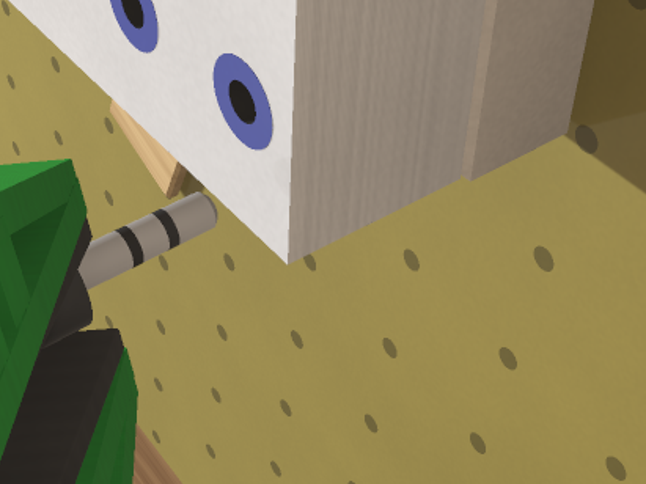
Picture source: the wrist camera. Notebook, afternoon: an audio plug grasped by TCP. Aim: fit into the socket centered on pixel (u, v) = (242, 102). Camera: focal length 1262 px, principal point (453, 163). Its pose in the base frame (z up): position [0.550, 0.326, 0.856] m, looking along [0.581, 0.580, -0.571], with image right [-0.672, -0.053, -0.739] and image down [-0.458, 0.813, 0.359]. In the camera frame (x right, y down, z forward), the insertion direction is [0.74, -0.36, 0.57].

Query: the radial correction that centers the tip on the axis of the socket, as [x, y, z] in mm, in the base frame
[1.1, -8.7, 0.0]
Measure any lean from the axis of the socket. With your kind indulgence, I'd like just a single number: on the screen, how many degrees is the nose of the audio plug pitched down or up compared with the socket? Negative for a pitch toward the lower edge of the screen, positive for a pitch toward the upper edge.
+2°
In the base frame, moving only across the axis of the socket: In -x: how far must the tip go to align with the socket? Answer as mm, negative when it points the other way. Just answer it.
-1.1
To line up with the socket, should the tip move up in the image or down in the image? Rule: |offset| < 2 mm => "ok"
Up
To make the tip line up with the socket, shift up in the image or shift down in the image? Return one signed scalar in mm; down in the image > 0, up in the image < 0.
-7.4
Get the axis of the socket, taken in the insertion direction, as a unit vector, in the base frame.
[0.00, 0.00, -1.00]
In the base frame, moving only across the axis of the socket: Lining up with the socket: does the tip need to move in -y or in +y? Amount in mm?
-y, 8.7 mm
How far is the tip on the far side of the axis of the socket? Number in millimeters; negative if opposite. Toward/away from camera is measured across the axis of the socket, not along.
4.7
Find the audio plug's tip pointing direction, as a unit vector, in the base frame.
[-0.01, -0.05, -1.00]
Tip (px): (210, 207)
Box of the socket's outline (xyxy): [229, 79, 256, 124]
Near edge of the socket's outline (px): (252, 97)
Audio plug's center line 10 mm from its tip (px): (108, 256)
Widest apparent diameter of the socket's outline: 48 px
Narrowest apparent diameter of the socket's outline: 22 px
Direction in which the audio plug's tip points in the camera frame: [0.75, -0.39, 0.54]
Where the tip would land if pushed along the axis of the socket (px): (253, 188)
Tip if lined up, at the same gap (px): (196, 120)
